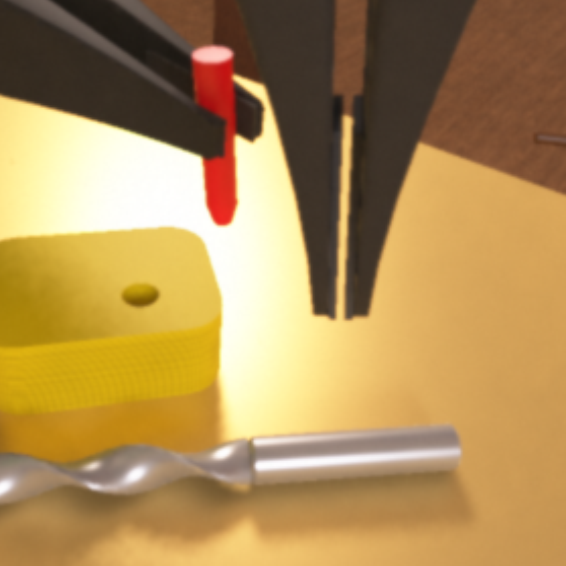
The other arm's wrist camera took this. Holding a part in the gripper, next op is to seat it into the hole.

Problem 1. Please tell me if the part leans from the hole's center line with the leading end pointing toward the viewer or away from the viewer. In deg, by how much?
1° toward
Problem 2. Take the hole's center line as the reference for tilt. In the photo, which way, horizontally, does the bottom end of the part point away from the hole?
Right
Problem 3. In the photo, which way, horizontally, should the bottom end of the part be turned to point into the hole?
Left
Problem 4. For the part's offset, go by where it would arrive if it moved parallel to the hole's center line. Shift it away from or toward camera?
Away
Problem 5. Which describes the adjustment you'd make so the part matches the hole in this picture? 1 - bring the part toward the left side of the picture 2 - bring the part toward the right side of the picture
1
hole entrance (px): (140, 294)
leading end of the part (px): (222, 221)
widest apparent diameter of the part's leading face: 21 px
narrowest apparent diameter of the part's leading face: 12 px
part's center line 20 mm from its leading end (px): (217, 136)
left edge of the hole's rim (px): (121, 294)
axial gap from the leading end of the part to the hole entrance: 39.5 mm
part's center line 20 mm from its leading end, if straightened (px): (226, 137)
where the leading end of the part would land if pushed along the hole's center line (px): (217, 354)
